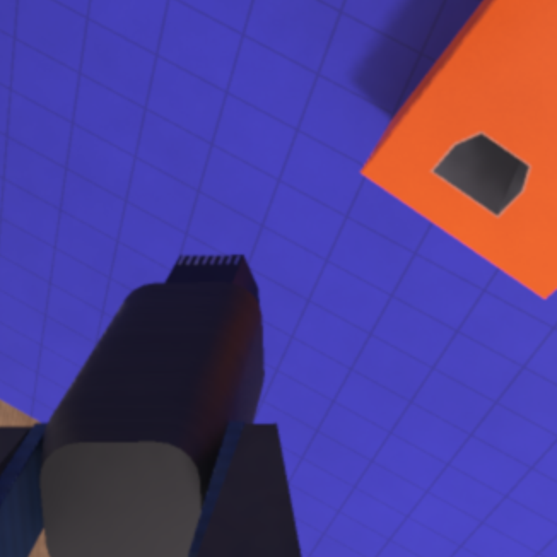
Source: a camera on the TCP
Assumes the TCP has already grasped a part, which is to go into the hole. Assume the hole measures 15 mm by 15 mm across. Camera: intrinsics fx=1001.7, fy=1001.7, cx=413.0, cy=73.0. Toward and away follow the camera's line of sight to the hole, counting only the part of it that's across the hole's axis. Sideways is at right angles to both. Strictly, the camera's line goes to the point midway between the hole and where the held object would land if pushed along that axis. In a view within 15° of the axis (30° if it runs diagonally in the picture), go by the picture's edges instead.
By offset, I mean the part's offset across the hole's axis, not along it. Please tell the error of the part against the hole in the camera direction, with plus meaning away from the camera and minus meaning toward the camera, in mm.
+13 mm
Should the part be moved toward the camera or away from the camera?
toward the camera
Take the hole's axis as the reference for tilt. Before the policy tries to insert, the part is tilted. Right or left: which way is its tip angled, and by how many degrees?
Left, 8.2 degrees
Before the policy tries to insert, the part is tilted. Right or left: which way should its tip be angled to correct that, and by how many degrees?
Right, 8.2 degrees
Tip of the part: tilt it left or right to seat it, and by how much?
Right by 8.2°
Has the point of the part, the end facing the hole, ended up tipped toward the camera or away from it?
Away from it
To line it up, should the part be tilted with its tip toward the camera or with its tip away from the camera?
Tilt it 30.9° with its tip toward the camera.
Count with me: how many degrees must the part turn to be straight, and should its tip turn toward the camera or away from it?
30.9 degrees, toward the camera.
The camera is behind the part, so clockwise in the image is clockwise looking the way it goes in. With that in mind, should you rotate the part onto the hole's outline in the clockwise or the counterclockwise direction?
Rotate it in the clockwise direction.
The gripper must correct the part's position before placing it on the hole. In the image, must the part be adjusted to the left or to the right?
To the right
